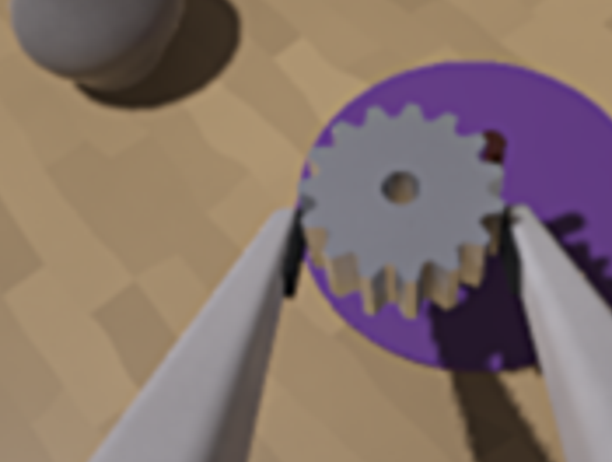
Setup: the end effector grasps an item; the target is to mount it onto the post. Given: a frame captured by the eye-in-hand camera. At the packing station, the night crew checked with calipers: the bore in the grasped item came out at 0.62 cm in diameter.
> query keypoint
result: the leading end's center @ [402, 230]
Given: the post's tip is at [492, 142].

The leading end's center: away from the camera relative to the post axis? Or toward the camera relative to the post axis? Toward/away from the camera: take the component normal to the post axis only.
toward
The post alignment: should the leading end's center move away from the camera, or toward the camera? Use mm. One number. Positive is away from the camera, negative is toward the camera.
24.2
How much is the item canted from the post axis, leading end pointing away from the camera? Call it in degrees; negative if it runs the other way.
1
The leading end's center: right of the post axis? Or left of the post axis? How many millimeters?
left, 15.2 mm
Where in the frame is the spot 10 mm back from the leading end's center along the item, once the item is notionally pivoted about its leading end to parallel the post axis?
[401, 201]
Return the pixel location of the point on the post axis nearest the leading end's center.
[494, 122]
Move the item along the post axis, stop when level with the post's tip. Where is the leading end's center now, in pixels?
[403, 248]
